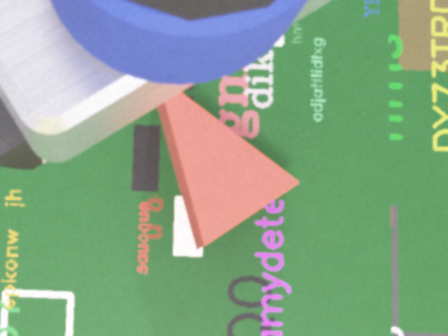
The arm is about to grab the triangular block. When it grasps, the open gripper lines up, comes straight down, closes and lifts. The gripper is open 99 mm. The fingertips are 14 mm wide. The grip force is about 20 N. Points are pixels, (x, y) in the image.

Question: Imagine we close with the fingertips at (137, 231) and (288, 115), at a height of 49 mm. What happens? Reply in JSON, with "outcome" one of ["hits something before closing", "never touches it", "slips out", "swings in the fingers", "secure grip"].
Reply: {"outcome": "never touches it"}
